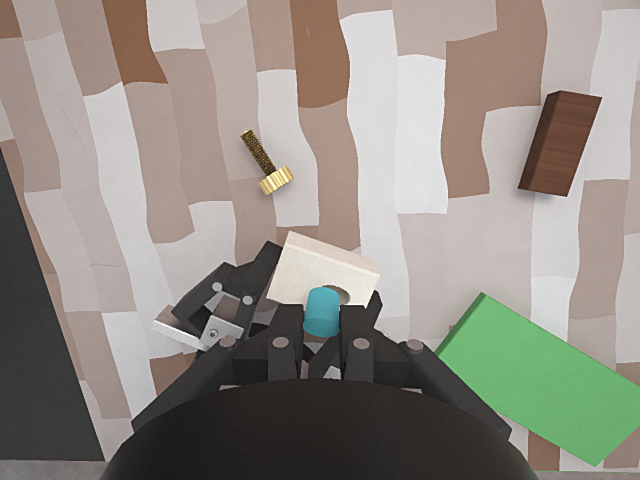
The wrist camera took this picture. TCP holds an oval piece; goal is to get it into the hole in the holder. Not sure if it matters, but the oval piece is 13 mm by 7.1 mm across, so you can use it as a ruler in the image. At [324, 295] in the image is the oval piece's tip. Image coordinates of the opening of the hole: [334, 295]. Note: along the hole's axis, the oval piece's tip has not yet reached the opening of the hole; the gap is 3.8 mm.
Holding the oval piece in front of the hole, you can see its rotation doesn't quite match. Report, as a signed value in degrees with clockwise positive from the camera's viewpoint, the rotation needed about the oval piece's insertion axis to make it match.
+11 degrees
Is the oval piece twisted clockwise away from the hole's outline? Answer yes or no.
No
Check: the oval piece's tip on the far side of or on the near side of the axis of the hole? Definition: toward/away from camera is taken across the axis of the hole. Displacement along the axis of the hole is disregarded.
Near side
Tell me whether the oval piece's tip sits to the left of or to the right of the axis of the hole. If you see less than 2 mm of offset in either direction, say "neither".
Left
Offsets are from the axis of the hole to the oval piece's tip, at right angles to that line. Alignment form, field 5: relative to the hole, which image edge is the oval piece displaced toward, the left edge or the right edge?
Left edge
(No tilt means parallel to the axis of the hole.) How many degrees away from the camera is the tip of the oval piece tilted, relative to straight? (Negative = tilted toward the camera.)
2°
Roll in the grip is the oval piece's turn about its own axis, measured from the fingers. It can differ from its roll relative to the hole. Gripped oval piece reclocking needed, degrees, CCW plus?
+8°
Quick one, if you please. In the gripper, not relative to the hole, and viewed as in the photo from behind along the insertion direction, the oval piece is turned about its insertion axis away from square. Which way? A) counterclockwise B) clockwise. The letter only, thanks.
B
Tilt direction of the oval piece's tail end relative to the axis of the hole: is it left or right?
Left
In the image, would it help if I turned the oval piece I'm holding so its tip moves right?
No
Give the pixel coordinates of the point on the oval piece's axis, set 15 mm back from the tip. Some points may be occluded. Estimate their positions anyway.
[322, 310]
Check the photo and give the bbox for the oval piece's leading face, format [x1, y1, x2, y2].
[309, 287, 339, 303]
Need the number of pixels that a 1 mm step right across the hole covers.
2.3
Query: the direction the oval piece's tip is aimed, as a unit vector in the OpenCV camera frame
[0.06, -0.25, 0.97]
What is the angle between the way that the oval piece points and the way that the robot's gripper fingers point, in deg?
10
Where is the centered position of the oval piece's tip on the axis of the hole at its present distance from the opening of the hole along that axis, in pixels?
[334, 299]
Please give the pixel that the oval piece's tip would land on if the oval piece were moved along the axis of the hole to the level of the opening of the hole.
[323, 291]
